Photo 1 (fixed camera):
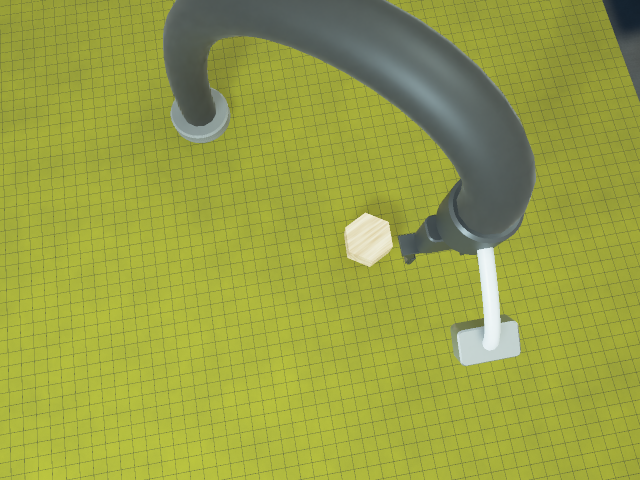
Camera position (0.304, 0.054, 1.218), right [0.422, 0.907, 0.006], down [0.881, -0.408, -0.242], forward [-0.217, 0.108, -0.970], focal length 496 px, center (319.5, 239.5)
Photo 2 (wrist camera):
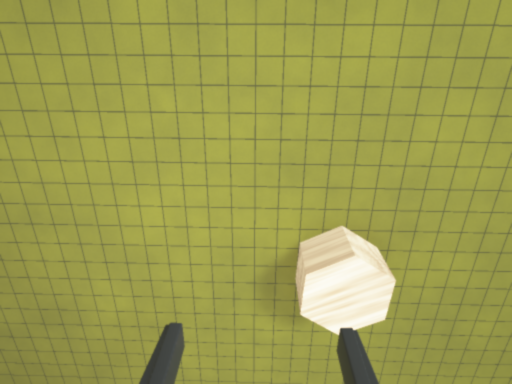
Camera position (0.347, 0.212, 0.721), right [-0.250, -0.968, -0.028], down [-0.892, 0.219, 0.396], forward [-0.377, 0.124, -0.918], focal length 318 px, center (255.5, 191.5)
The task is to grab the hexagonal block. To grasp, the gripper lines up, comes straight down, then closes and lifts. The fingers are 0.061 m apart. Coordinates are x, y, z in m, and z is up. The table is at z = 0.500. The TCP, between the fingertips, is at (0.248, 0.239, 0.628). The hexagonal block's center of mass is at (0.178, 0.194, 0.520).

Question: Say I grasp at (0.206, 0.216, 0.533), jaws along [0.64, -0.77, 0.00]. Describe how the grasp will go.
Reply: It slips out as the fingers close.
